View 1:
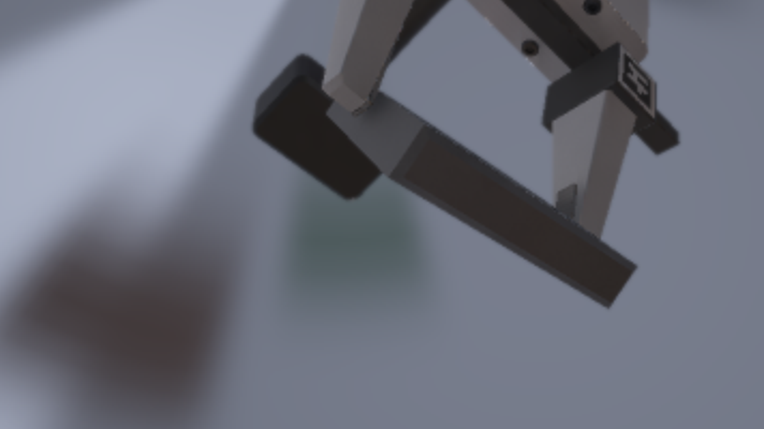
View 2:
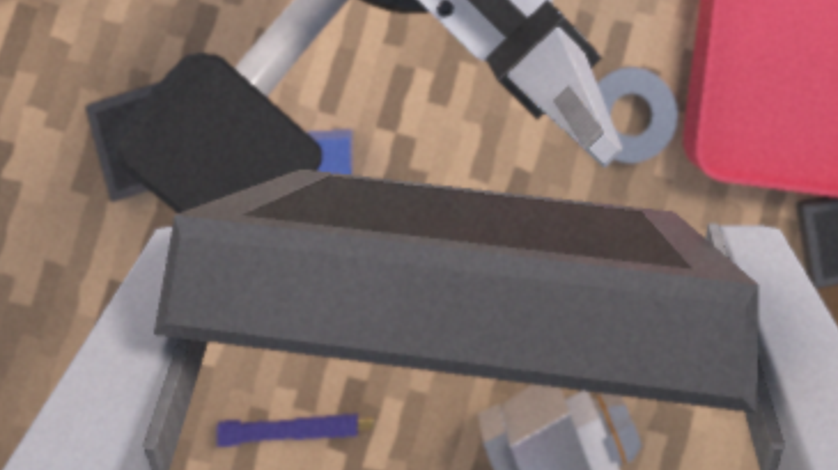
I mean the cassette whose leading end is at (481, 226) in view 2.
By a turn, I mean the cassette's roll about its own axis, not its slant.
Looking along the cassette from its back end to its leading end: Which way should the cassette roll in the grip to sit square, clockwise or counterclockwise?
Counterclockwise

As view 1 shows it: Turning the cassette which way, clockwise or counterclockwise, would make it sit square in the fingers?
Clockwise
